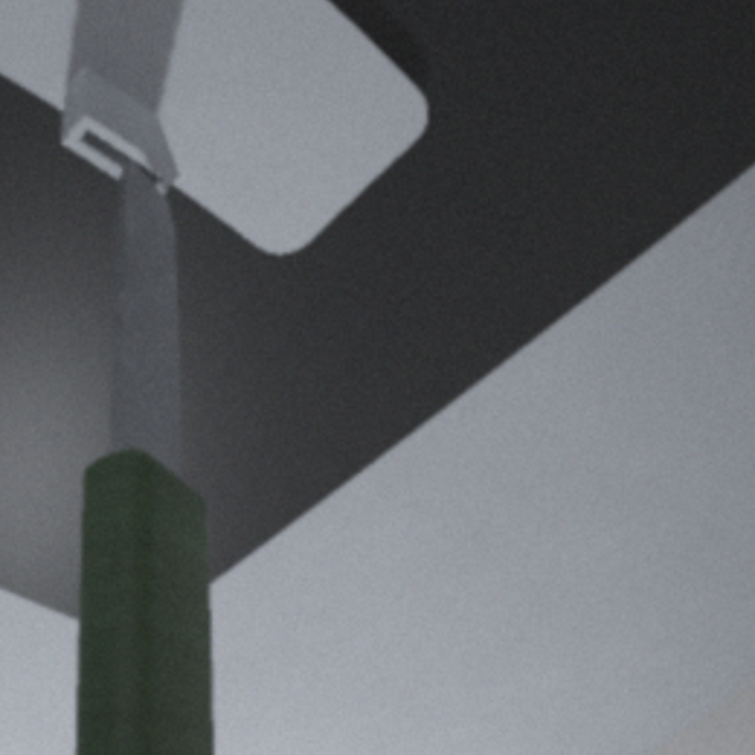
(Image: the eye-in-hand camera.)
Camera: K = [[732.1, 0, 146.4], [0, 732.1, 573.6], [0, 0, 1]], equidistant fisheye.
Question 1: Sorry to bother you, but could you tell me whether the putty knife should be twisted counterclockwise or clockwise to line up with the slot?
Counterclockwise
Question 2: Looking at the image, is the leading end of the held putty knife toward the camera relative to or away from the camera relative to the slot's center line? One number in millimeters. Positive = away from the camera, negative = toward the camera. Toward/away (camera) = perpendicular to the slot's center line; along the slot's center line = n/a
4.8
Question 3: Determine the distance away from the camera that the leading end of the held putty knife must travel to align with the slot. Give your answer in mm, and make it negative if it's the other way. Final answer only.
-4.8
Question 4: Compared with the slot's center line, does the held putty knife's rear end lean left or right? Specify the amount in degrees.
left, 7.2 deg
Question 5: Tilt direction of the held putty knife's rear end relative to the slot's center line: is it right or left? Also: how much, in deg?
left, 7.2 deg
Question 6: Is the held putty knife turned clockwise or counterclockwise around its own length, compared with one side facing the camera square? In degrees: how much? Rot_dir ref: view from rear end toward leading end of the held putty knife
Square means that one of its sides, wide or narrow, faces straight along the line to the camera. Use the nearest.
counterclockwise, 31.5 deg
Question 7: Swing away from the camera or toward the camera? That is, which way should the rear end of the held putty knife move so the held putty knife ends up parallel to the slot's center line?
toward
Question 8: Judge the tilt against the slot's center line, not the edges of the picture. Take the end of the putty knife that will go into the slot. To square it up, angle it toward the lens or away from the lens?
Away from the lens
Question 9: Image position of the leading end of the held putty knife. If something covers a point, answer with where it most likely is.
(148, 180)
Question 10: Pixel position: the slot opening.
(121, 159)
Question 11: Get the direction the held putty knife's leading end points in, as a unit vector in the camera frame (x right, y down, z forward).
[0.00, -0.93, 0.36]
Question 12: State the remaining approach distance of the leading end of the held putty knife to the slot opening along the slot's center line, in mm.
2.9 mm
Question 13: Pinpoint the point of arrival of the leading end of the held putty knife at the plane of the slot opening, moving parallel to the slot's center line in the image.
(146, 175)
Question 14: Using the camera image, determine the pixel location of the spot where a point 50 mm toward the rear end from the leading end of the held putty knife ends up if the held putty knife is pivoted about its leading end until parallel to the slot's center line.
(175, 297)
